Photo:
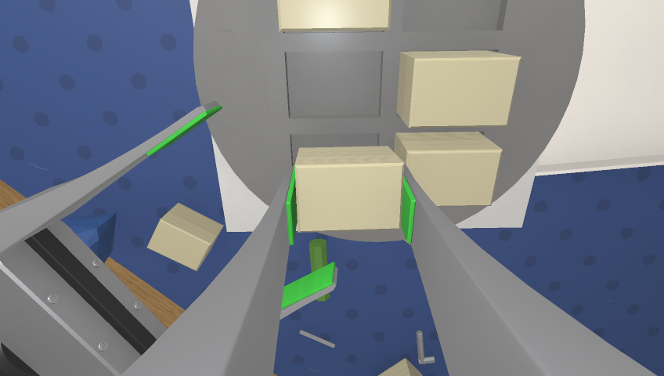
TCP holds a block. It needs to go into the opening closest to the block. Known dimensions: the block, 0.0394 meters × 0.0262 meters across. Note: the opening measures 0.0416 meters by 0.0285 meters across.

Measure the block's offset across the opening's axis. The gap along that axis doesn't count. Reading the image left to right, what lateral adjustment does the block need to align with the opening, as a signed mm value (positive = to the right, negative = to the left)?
-4 mm

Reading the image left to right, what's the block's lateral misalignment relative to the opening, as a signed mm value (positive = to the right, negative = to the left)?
+4 mm

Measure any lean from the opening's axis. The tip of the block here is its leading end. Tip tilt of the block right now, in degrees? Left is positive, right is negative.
+2.2°

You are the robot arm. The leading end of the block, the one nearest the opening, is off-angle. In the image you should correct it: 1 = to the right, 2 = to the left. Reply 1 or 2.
1

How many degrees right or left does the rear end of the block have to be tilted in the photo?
2.2° left.

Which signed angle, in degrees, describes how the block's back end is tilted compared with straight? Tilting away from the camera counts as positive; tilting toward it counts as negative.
-7.4°

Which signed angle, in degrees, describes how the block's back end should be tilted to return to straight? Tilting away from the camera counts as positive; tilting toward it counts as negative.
+7.4°

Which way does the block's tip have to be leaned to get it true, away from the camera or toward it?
Toward

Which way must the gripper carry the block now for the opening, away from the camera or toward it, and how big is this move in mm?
Toward the camera, 2 mm.
